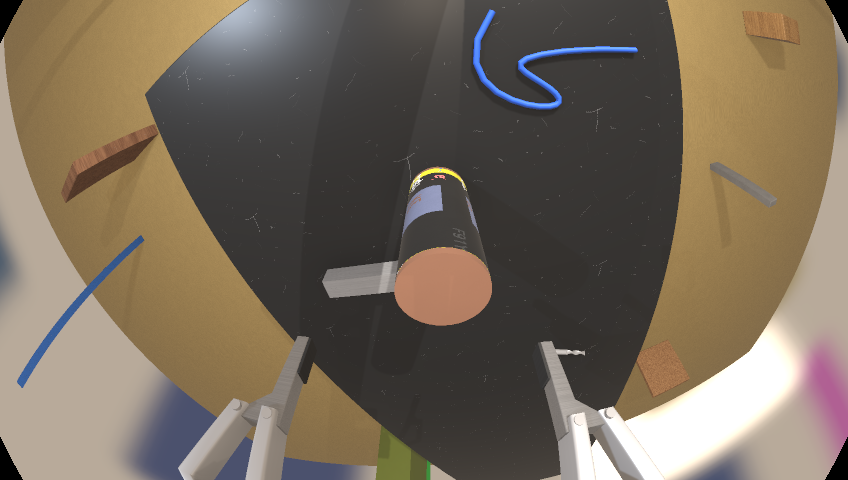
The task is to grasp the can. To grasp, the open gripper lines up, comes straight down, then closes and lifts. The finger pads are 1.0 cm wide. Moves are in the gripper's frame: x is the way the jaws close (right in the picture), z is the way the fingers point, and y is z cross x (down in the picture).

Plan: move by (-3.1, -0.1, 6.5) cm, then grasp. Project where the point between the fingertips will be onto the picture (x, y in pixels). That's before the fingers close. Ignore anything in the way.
(375, 262)

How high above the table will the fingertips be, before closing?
10.6 cm

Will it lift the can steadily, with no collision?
No.

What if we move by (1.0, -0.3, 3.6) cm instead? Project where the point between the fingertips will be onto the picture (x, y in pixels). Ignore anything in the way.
(444, 294)

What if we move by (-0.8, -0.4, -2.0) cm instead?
(402, 385)

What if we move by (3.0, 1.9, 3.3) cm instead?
(476, 325)

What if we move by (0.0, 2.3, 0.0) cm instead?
(423, 377)

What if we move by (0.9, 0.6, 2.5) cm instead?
(442, 321)

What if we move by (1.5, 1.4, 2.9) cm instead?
(451, 324)

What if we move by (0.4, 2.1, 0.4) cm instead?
(432, 368)

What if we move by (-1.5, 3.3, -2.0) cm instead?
(392, 417)
